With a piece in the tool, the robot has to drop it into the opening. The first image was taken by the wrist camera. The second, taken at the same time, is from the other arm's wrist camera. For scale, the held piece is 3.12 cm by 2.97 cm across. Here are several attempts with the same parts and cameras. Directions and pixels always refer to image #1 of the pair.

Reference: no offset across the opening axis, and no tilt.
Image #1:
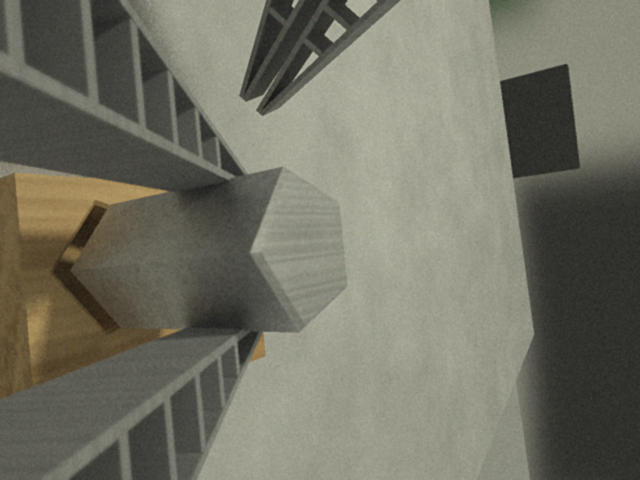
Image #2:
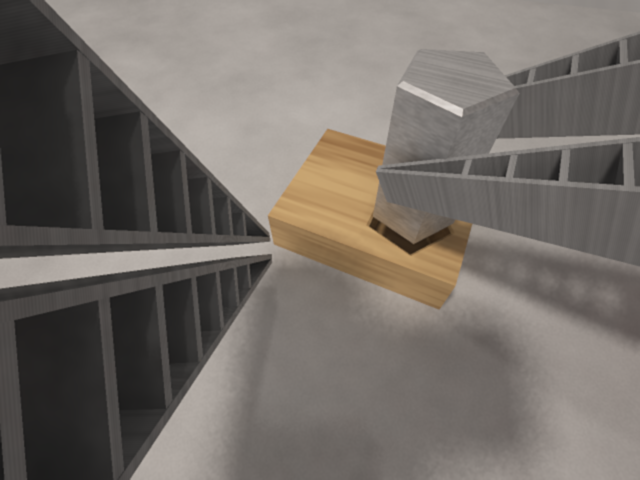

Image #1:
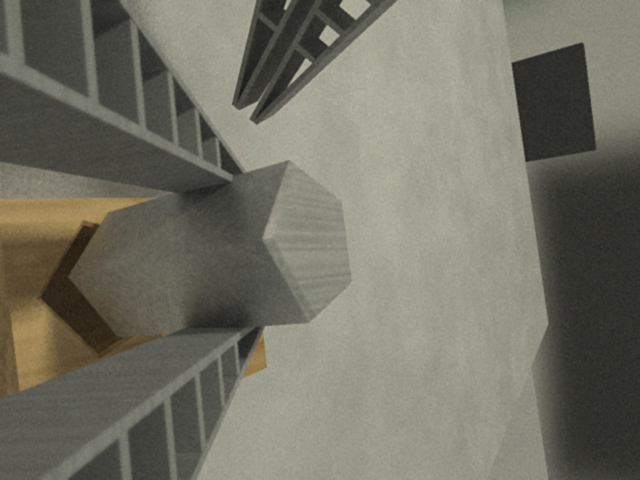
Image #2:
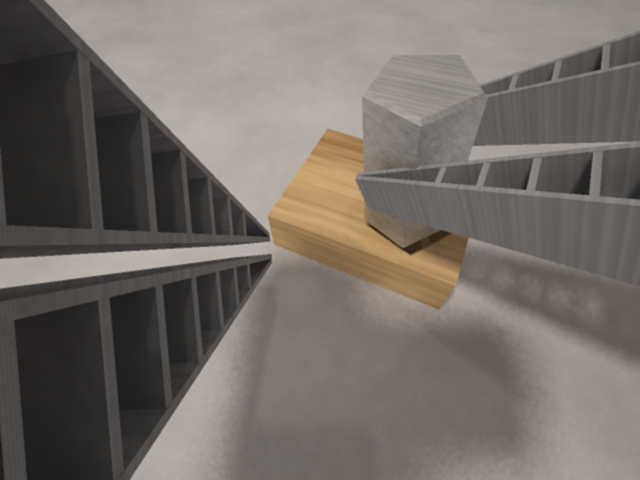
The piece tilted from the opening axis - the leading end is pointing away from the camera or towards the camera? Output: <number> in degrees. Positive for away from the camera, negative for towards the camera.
-5
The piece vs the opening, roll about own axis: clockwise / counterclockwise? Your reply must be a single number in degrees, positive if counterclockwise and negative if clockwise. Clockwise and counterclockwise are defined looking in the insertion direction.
-5
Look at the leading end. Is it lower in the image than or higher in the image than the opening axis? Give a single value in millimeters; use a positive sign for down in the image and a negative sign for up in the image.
-3.0
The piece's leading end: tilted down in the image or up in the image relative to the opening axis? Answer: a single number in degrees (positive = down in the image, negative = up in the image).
+4

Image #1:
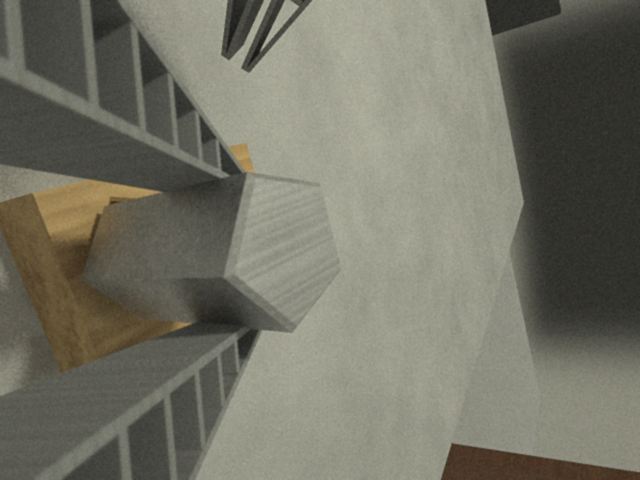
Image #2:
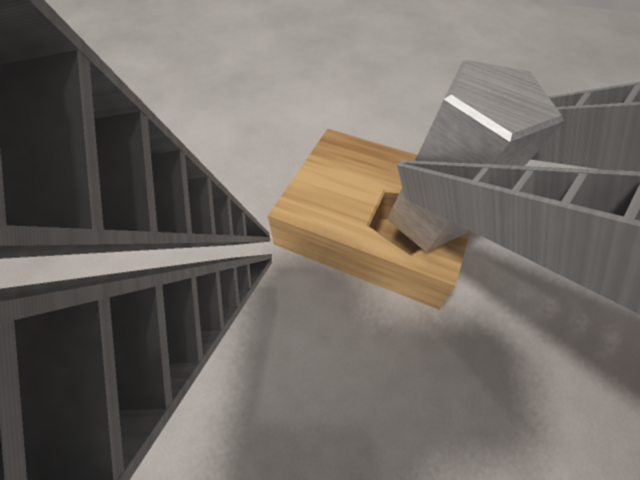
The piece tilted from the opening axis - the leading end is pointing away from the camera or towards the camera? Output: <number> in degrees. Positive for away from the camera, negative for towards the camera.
+7
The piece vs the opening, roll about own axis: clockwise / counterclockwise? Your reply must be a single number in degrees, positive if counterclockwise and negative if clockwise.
-2
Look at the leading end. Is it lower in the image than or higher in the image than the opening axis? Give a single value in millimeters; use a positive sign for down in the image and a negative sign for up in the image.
+1.4
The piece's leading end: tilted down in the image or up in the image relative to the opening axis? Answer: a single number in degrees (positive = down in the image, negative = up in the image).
-1

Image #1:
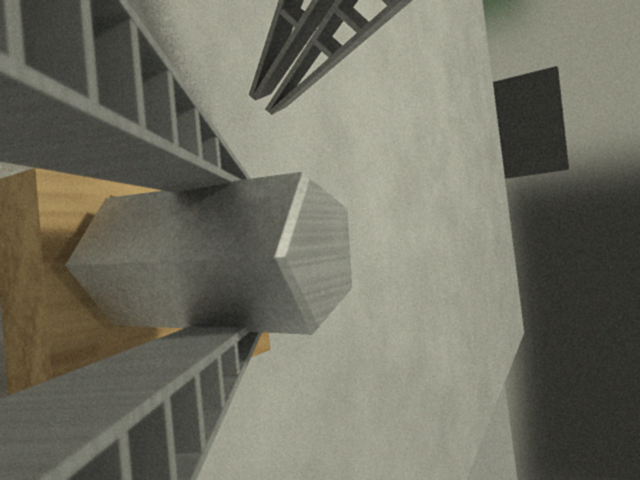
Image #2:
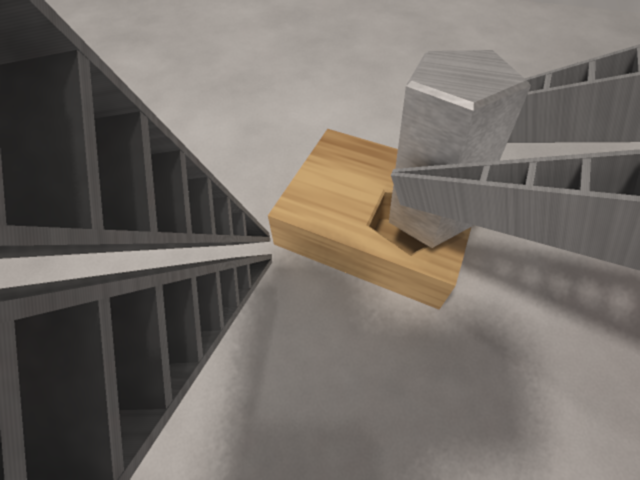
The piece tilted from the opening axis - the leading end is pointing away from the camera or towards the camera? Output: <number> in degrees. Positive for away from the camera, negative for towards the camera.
-5
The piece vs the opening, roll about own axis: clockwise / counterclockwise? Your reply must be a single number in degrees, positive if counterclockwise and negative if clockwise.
0
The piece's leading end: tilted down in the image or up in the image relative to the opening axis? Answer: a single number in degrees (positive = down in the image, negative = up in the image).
-2

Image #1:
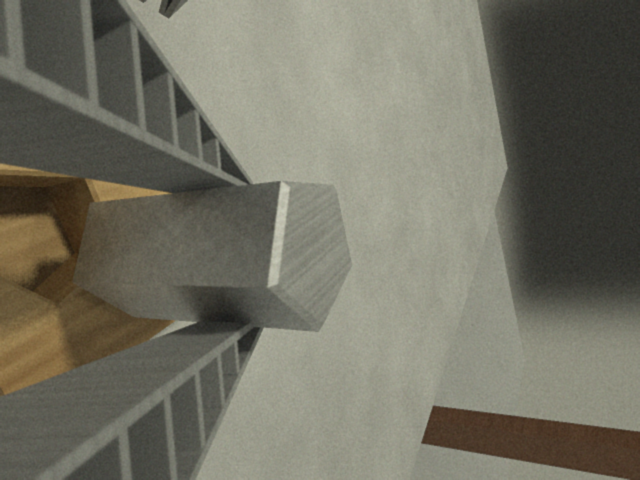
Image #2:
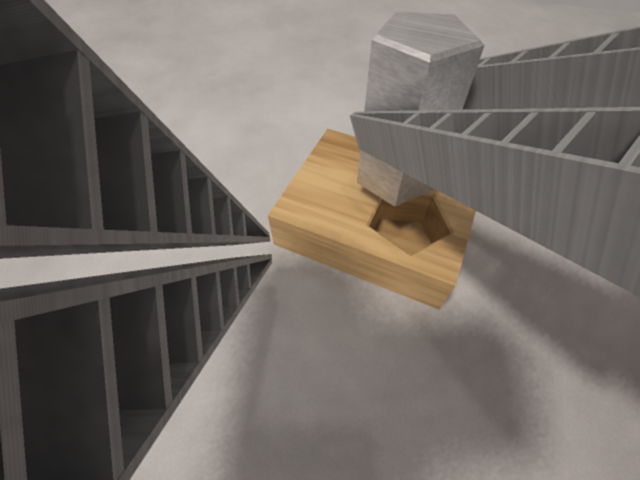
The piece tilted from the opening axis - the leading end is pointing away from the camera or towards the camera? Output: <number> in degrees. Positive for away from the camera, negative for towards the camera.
-2
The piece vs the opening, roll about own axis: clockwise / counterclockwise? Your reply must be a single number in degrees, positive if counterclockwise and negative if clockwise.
-1
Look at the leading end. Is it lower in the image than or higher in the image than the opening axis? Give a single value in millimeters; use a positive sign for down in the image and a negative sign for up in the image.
+7.2
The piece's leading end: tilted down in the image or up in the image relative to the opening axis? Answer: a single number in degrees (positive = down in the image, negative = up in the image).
-2
